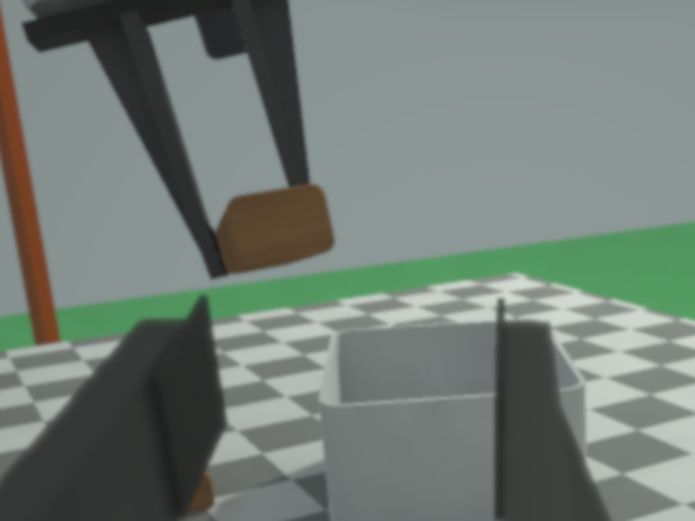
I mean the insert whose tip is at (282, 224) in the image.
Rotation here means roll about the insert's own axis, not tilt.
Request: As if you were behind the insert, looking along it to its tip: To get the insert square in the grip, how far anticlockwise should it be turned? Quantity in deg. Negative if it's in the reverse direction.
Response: -5

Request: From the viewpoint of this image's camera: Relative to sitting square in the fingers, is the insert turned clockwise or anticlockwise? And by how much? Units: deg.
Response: clockwise, 5 deg

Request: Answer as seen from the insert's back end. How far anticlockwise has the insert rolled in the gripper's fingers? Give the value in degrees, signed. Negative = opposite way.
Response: 5

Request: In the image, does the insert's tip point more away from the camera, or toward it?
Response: toward

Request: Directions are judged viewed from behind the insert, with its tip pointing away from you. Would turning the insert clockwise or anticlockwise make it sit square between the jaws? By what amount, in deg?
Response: clockwise, 5 deg
